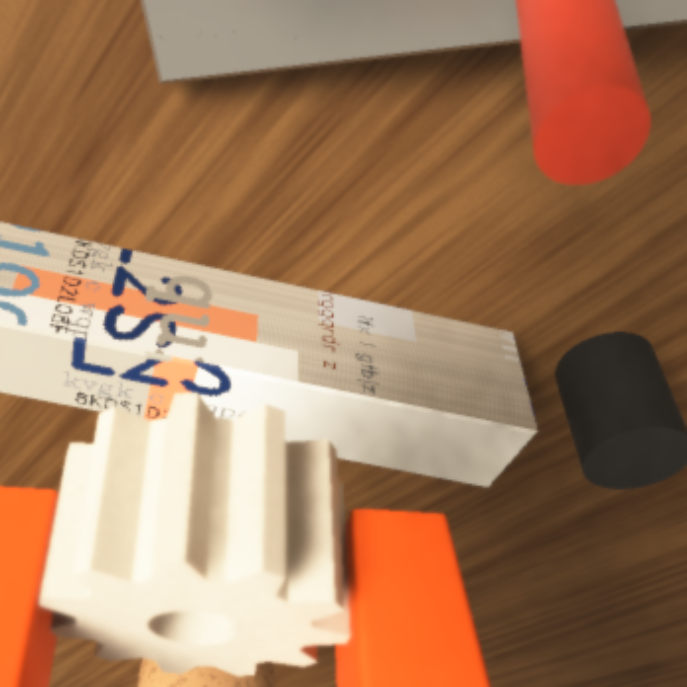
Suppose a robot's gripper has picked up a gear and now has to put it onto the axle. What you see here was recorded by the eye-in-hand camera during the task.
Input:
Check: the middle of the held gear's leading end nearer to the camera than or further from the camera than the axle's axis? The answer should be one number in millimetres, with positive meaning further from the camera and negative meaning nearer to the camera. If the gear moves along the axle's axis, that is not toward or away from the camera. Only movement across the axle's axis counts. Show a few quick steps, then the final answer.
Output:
Leading end at (203, 478), axle at (590, 138)
Gap along the axis ≈ 8.1 mm
Pushed straight on, it lands at (218, 419)
Its miss has a component of 286.6 px further from the camera
Scale that way ≈ 8.91 px/mm
Offset = 286.6 / 8.91 = 32.2 mm
=> 32.2
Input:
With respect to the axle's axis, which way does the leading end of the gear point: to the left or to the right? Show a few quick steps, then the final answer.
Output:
Leading end at (203, 478)
10 mm back along its center line: (197, 568)
If it were straight, that would be at (183, 563)
The difference has a component of 13.4 px to the right
At about 10.39 px/mm, that's 13.4 / 10.39 = 1.3 mm
Its rear end leans asin(1.3 / 10) = 7° that way, so its leading end points to the left
=> left
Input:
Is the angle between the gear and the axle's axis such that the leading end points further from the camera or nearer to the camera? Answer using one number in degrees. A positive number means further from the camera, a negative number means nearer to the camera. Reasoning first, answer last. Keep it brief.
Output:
Leading end at (203, 478)
10 mm back along its center line: (197, 568)
If it were straight, that would be at (183, 563)
The difference has a component of 4.6 px further from the camera
At about 5.46 px/mm, that's 4.6 / 5.46 = 0.8 mm
Its rear end leans asin(0.8 / 10) = 5° that way, so its leading end points nearer to the camera
=> -5
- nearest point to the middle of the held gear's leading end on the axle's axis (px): (604, 208)
